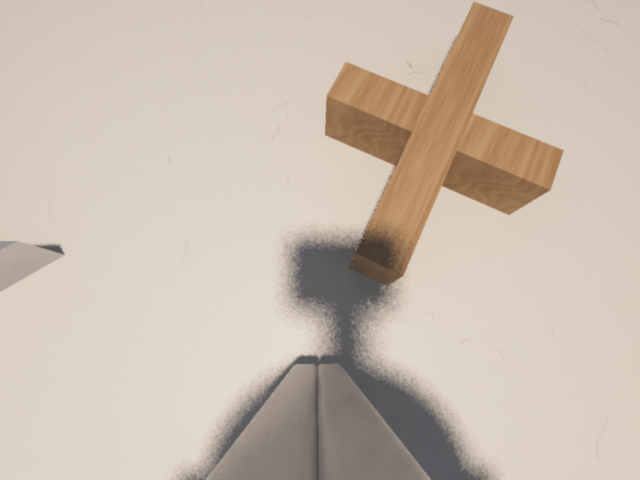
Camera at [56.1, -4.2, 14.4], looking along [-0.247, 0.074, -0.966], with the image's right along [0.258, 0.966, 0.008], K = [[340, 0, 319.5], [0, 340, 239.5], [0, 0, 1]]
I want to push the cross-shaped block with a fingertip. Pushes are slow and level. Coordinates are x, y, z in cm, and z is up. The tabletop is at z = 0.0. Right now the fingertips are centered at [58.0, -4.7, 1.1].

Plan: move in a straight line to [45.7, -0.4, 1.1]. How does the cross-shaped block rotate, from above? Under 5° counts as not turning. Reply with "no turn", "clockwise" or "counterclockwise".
clockwise
